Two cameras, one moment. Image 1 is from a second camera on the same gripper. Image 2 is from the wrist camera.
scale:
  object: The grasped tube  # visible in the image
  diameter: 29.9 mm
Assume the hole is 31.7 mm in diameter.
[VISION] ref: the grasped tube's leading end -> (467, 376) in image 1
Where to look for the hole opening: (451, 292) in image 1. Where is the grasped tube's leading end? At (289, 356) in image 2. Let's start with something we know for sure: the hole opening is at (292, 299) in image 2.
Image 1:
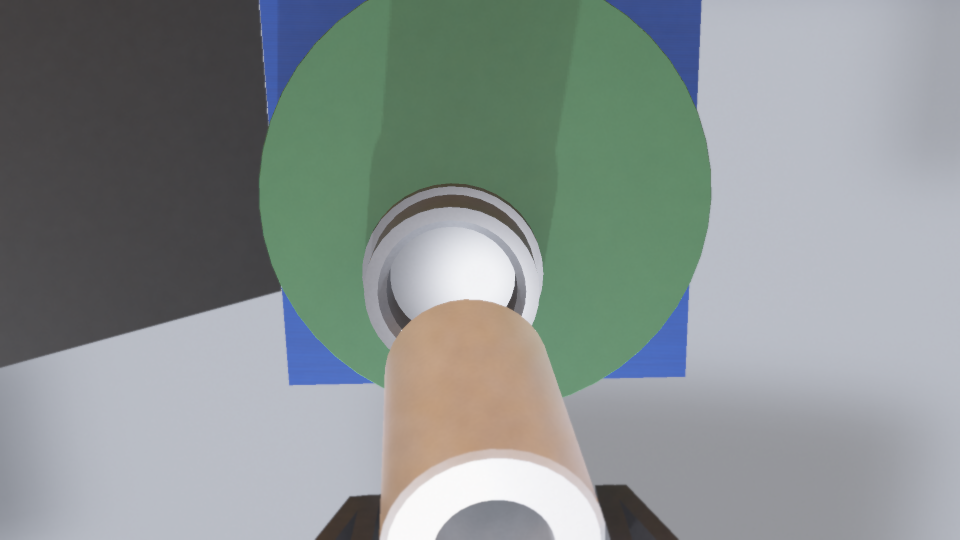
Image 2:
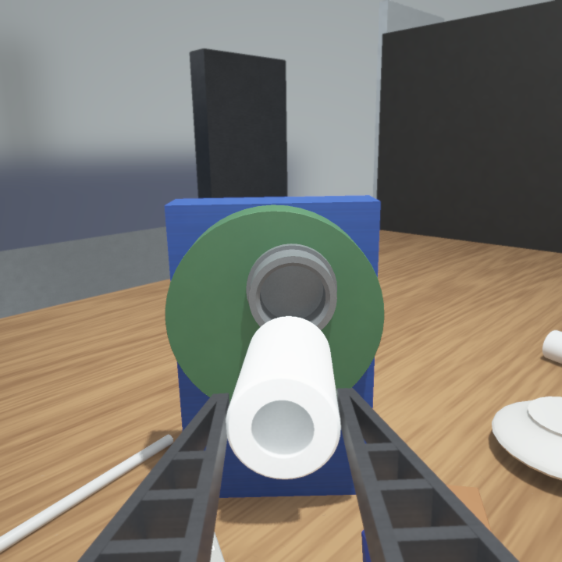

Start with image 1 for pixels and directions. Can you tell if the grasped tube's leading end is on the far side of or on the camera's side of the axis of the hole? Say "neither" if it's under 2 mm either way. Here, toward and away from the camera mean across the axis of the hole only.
Camera's side
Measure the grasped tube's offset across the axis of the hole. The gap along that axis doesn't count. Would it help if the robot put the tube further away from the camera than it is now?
Yes
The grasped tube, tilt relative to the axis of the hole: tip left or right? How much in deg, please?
4° left
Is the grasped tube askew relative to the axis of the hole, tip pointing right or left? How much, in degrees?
4° left
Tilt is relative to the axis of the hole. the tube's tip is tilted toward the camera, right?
yes
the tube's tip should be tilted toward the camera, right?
no
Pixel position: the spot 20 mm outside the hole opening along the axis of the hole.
(450, 320)
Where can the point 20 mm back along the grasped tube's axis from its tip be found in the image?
(475, 430)
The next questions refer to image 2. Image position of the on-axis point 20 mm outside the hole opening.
(294, 313)
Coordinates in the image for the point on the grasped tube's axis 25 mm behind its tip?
(286, 384)
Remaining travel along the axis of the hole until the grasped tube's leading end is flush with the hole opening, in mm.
59.1 mm
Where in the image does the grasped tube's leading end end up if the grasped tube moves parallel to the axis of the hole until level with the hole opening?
(285, 304)
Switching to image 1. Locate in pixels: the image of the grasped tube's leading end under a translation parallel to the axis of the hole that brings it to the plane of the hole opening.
(467, 282)
